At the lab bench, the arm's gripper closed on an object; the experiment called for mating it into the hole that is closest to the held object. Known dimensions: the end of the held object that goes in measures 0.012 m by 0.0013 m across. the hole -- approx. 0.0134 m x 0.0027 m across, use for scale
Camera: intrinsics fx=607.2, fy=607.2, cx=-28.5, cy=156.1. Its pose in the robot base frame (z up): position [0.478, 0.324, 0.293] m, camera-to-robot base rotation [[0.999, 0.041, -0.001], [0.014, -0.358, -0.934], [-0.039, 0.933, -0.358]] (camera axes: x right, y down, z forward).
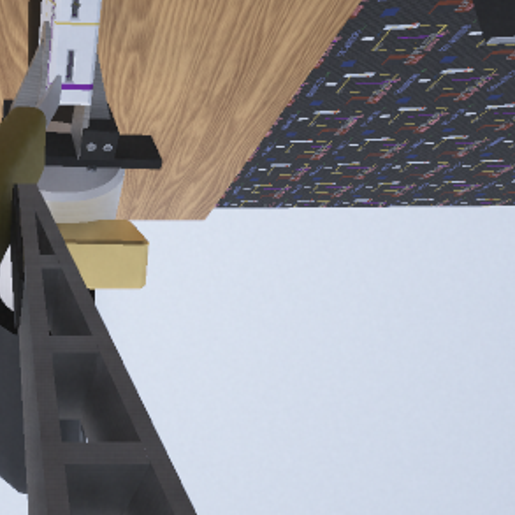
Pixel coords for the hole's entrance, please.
(70,65)
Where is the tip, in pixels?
(60,86)
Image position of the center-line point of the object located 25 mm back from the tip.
(51,100)
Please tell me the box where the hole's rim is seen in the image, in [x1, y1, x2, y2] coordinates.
[66, 50, 75, 81]
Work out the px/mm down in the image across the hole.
2.3
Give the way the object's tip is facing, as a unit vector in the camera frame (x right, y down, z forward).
[0.26, -0.32, 0.91]
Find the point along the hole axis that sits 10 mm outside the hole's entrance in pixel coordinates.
(74,70)
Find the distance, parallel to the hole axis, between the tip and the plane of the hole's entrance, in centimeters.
Hard to tell from nearly end-on: about 2.10 to 4.90 cm. A side view would help.
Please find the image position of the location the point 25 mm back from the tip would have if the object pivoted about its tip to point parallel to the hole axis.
(70,102)
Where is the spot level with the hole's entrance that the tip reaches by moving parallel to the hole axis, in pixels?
(52,72)
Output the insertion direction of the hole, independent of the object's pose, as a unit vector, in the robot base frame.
[-0.02, -0.76, -0.65]
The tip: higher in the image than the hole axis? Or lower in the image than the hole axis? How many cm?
0.31 cm lower
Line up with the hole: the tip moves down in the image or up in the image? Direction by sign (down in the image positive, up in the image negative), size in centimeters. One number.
-0.31
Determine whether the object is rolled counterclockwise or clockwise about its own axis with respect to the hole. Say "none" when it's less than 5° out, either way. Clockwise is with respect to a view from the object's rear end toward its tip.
none
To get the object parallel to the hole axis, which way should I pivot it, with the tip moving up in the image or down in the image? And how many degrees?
1° up
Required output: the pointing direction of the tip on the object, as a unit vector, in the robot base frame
[0.25, -0.74, -0.63]
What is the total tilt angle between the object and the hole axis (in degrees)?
15
